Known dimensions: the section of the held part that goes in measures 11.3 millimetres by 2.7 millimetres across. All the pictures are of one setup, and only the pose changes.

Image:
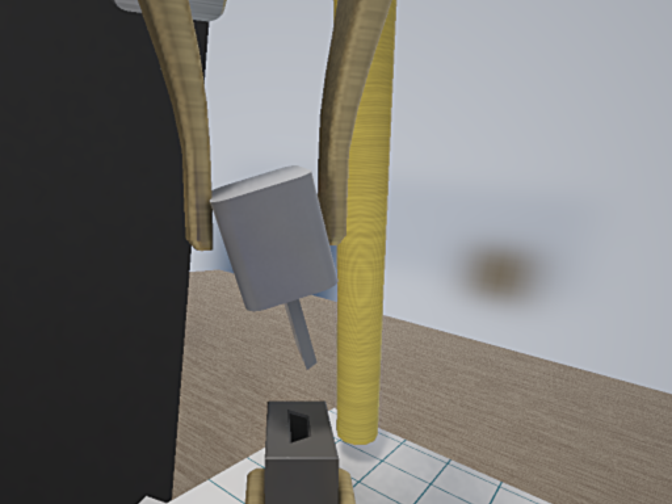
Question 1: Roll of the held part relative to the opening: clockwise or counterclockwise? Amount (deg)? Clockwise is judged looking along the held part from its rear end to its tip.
8° counterclockwise
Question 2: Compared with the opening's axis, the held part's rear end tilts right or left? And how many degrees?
15° left
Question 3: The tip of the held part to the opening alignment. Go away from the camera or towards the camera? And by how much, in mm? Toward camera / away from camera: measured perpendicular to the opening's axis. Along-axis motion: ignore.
0.2 mm away
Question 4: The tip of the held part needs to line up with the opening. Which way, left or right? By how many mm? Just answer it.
1.7 mm left

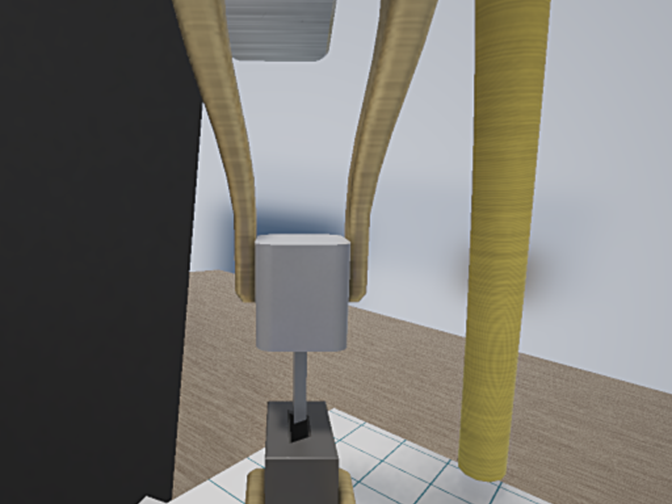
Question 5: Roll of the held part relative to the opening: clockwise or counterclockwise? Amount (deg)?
0°
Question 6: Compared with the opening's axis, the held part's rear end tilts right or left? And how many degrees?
0°
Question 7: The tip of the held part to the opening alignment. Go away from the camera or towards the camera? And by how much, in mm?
0.0 mm
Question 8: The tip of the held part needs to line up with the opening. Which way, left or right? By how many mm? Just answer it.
0.0 mm

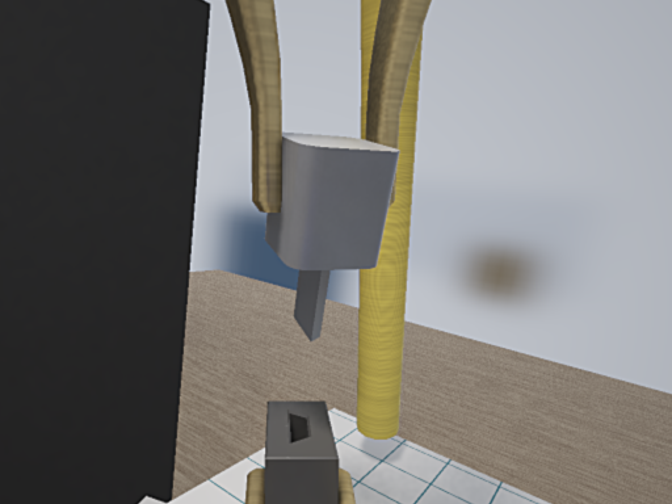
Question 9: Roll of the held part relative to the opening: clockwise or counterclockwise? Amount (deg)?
18° counterclockwise
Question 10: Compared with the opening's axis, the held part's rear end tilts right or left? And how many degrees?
6° right
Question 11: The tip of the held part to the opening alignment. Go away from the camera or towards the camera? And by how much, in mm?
0.2 mm towards
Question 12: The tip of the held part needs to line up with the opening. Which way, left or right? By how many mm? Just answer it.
1.6 mm left

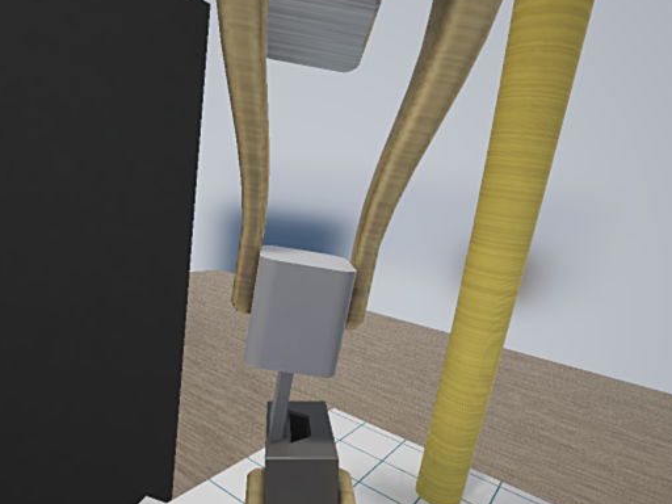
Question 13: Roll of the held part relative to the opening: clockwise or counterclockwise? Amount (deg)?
0°
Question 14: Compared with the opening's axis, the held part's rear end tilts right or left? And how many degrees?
9° right
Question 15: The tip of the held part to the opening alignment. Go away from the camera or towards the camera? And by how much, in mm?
2.7 mm away
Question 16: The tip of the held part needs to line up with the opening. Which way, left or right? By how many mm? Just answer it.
5.3 mm right

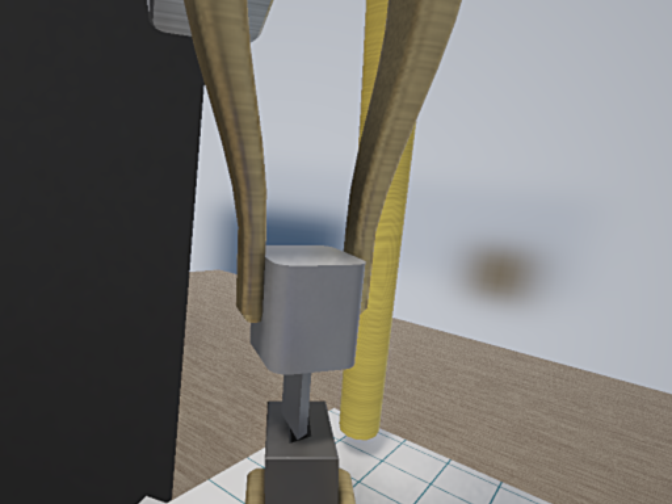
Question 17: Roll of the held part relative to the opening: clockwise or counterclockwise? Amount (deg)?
18° counterclockwise
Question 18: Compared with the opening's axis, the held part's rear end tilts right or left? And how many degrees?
3° right
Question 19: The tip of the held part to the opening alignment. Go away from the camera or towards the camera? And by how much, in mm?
1.7 mm away
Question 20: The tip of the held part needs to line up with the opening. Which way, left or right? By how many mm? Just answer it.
1.0 mm right

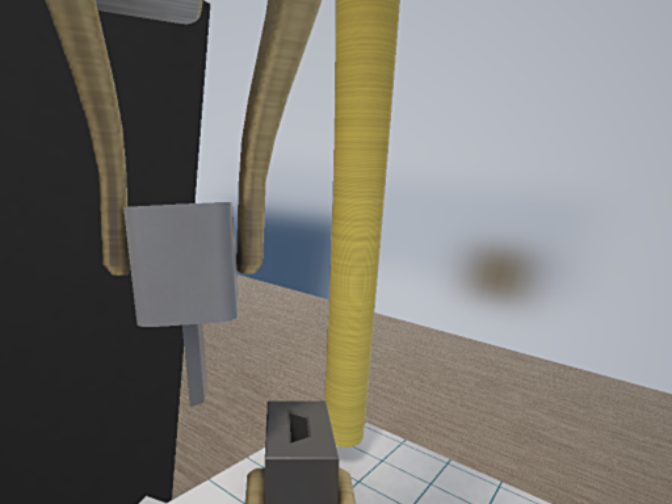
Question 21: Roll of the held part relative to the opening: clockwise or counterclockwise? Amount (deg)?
4° counterclockwise
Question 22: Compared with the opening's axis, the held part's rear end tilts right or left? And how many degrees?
3° left
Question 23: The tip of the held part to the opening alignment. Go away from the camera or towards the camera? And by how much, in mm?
5.5 mm away
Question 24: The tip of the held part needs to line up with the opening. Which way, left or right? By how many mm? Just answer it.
21.5 mm right
